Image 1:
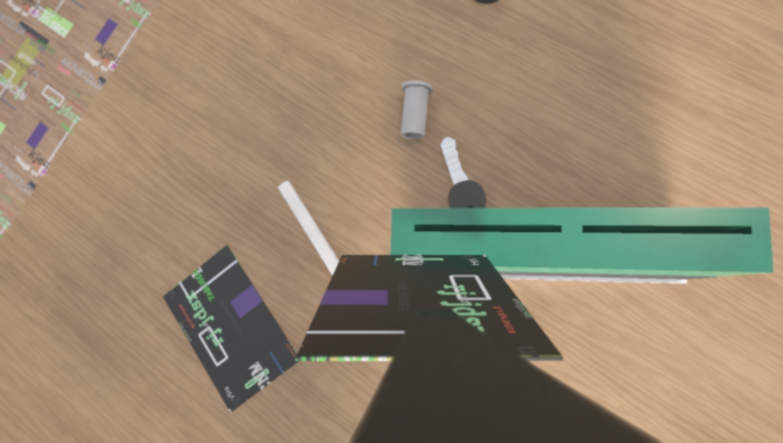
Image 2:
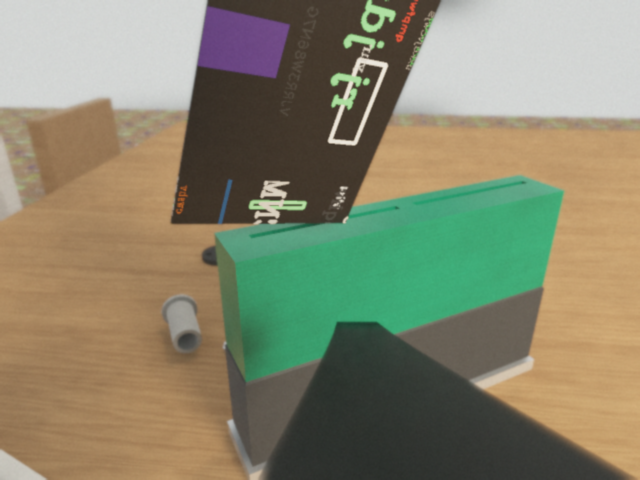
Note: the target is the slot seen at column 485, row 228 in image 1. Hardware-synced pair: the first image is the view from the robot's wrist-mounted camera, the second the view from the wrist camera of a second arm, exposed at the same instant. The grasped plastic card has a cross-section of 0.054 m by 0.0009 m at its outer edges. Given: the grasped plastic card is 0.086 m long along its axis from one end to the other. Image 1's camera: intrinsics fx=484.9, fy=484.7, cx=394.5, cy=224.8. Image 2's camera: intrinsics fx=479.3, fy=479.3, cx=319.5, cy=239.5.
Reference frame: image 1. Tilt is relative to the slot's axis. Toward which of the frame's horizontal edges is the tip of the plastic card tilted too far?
Toward the top edge

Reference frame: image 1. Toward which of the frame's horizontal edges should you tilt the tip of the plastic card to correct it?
Toward the bottom edge

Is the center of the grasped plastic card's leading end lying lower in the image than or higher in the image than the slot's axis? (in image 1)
lower

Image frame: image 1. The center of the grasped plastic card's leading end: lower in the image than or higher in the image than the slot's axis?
lower

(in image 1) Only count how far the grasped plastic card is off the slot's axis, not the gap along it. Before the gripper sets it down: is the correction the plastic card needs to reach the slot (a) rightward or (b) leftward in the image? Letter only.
a

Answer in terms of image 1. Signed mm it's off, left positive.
26.9 mm

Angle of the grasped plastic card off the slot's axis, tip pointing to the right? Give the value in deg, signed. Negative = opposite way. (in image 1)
-10.7

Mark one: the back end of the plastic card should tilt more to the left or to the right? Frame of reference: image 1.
left
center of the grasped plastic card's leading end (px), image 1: (413, 255)
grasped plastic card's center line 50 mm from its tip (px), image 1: (420, 300)
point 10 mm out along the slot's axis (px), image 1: (485, 225)
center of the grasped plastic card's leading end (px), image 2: (265, 223)
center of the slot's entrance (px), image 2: (328, 220)
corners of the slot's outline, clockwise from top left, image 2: (248, 234), (395, 205), (400, 208), (251, 238)
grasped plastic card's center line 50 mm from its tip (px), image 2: (319, 52)
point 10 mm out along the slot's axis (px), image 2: (329, 193)
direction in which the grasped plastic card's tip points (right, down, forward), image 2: [-0.31, 0.76, 0.57]
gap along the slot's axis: 8.9 mm
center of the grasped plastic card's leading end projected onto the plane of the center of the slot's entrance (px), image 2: (267, 250)
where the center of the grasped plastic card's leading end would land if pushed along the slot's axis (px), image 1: (417, 257)

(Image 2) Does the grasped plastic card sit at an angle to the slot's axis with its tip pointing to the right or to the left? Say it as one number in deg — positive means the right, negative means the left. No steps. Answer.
-17.5
